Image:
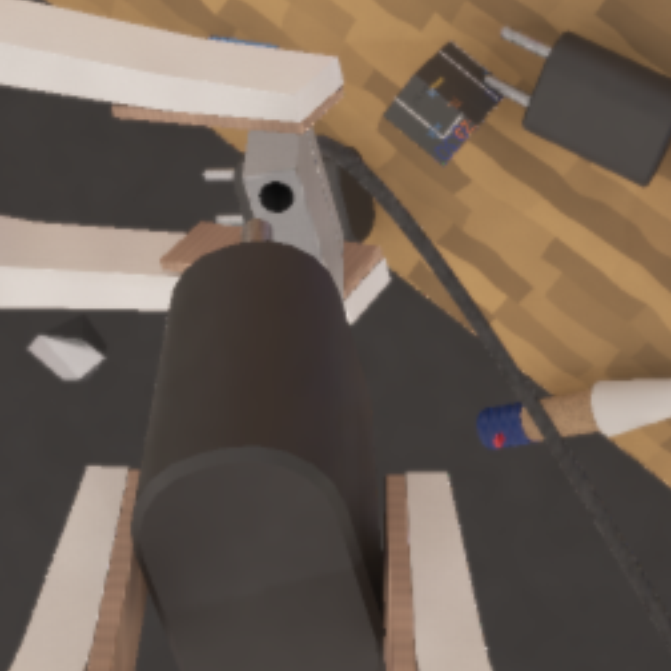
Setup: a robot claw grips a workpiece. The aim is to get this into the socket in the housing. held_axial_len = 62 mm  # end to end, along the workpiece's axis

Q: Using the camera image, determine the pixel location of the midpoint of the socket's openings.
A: (293, 253)
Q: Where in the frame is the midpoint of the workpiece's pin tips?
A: (275, 289)
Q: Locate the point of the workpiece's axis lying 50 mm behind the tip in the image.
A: (265, 520)
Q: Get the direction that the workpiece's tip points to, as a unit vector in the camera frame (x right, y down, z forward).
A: [0.00, -0.39, 0.92]
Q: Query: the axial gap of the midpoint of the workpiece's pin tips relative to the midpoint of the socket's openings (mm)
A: 9.0 mm
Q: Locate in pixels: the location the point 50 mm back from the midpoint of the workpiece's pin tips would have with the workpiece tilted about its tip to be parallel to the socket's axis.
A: (255, 534)
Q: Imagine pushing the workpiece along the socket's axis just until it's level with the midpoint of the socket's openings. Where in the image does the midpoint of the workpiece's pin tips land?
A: (278, 256)
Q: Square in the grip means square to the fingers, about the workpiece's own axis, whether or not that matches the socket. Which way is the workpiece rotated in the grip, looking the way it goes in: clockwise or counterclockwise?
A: counterclockwise
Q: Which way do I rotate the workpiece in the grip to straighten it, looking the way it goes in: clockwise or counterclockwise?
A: clockwise
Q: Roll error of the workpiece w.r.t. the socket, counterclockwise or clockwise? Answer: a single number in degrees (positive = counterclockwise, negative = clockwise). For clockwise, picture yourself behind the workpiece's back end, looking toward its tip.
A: 0
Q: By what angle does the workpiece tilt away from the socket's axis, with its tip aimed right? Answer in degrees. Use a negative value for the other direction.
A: -1
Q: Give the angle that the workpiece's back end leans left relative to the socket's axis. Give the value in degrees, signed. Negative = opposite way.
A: -1
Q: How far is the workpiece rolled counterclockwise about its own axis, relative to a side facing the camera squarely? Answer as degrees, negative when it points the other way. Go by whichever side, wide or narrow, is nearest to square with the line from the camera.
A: 18
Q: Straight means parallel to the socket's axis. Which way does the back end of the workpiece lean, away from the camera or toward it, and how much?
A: Toward the camera, 2 degrees.
